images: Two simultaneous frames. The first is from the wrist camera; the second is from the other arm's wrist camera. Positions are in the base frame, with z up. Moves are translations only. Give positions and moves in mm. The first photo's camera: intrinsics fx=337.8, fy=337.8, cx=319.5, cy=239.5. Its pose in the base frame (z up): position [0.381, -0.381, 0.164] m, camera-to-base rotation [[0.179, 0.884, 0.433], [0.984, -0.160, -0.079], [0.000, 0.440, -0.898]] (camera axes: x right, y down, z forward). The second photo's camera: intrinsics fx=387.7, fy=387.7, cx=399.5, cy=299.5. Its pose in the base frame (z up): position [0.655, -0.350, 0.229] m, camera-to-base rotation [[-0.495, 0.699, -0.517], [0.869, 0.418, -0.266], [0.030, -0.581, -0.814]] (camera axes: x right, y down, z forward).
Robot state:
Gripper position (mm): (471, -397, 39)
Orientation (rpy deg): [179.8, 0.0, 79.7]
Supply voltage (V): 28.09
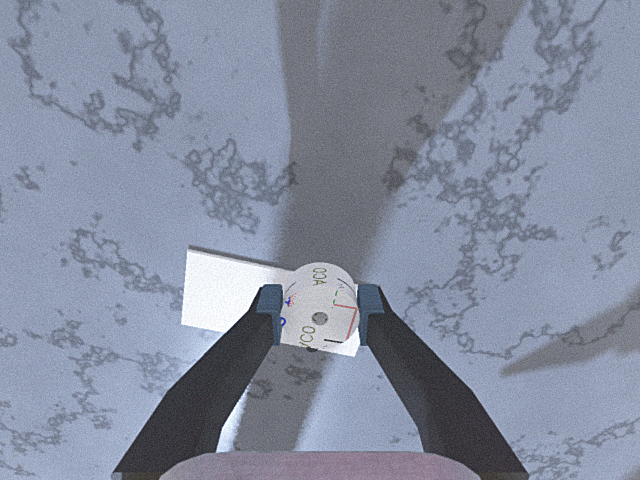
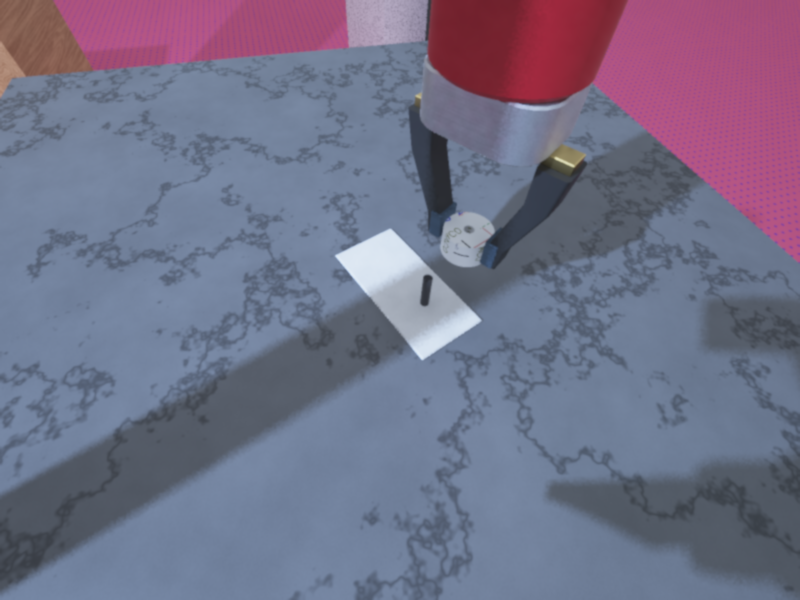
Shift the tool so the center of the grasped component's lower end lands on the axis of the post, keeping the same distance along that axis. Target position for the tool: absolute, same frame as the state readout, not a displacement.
(505, -407, 39)
